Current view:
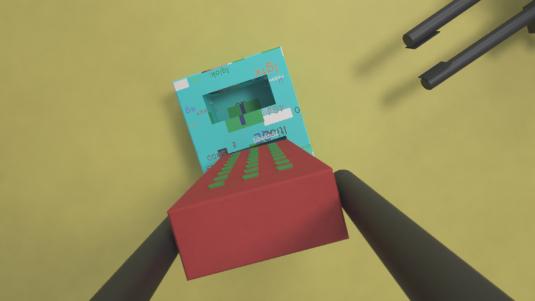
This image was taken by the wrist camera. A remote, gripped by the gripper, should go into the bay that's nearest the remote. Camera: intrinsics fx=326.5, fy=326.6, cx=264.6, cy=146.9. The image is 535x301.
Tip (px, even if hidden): [258, 161]
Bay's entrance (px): [258, 159]
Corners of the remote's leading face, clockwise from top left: [222, 156], [286, 140], [293, 166], [230, 183]
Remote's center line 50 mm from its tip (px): [258, 174]
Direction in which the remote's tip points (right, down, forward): [-0.02, -0.08, 1.00]
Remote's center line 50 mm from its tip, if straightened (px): [254, 176]
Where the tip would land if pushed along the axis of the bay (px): [258, 159]
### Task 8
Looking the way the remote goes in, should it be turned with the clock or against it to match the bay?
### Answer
Against it
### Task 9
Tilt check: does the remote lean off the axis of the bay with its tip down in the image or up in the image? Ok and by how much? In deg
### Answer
Down, 2°
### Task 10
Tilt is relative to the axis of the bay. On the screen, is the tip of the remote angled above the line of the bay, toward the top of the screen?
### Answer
No
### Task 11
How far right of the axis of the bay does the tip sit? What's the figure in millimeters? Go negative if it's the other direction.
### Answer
0.1
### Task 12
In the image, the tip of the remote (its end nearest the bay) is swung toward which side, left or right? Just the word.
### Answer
left
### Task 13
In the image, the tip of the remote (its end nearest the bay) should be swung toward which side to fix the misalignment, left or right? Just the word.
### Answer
right
